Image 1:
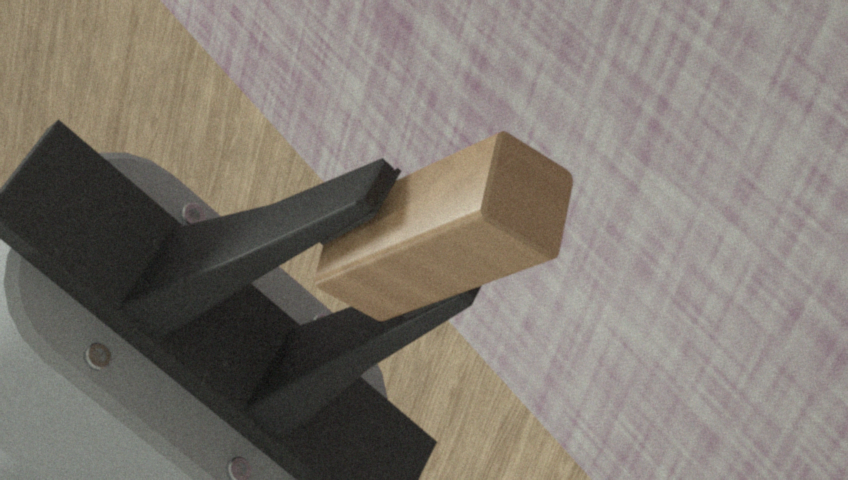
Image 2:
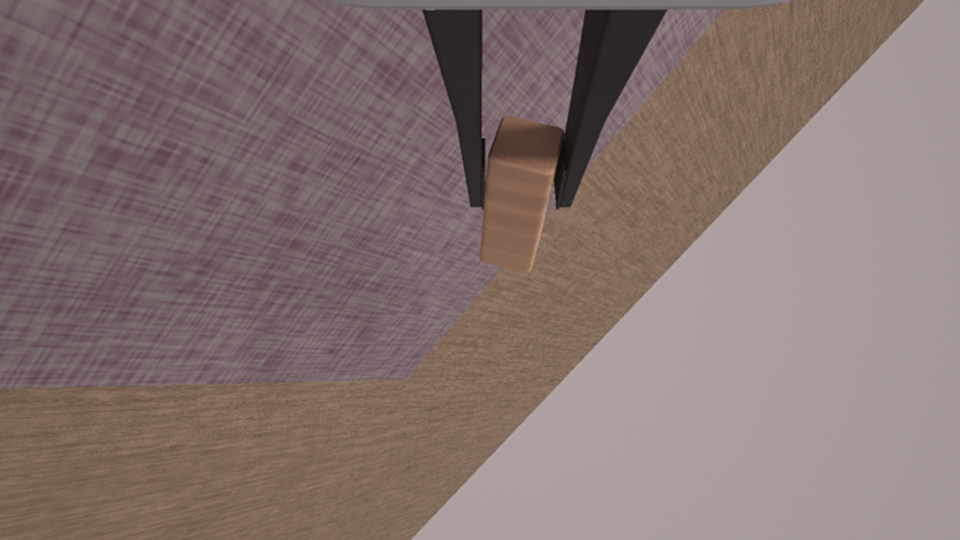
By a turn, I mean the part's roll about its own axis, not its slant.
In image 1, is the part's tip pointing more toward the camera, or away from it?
Toward
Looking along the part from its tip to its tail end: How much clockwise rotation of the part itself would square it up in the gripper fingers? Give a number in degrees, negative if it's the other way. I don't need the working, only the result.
16
